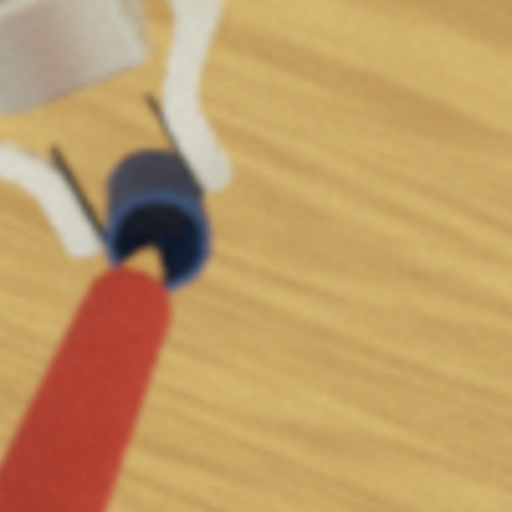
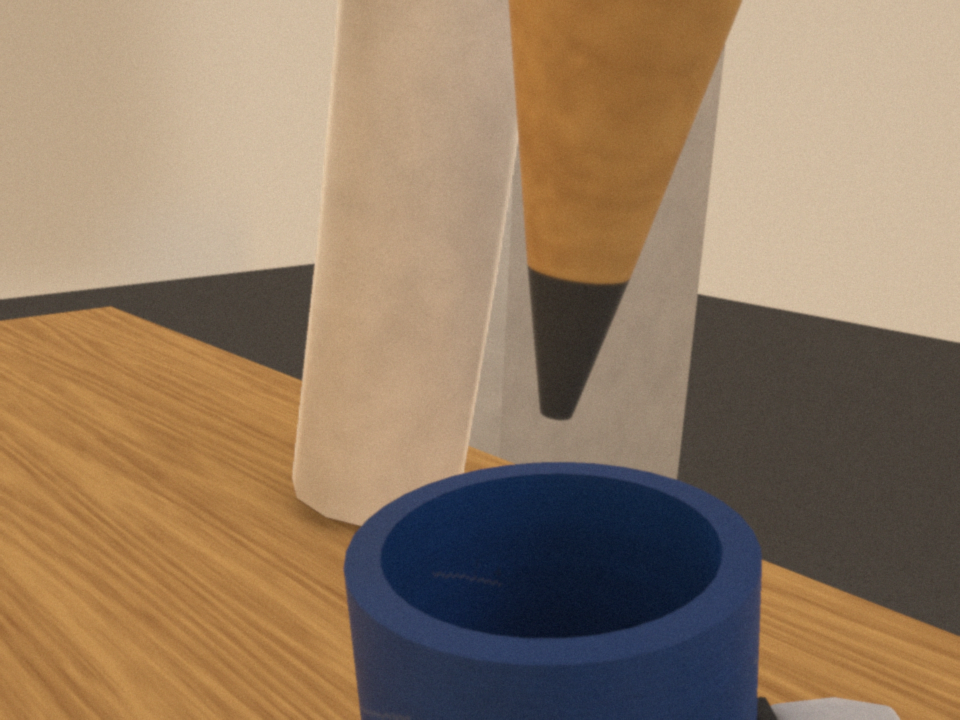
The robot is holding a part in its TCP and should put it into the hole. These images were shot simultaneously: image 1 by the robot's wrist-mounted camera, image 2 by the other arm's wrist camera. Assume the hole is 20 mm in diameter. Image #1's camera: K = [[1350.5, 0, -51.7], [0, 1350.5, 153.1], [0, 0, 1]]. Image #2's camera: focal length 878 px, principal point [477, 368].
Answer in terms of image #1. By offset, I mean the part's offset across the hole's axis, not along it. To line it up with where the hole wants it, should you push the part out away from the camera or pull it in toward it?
Push out

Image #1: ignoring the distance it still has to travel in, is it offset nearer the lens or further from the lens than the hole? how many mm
nearer the lens, 2 mm

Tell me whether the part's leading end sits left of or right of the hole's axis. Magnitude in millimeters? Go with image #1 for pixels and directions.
1 mm left

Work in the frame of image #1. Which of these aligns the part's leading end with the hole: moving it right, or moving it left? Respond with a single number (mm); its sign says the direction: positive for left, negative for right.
-1

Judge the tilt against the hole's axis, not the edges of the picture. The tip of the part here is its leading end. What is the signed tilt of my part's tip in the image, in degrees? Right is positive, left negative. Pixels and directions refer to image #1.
11°
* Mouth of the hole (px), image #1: [158, 243]
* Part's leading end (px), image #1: [152, 249]
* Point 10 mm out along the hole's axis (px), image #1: [159, 259]
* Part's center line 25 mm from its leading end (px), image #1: [133, 294]
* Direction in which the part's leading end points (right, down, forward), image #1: [0.29, -0.30, 0.91]
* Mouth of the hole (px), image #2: [548, 541]
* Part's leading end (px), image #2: [556, 413]
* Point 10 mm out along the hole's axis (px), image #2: [541, 381]
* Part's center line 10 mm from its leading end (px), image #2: [584, 231]
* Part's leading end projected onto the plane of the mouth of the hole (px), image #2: [561, 560]
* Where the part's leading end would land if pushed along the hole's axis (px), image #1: [151, 234]
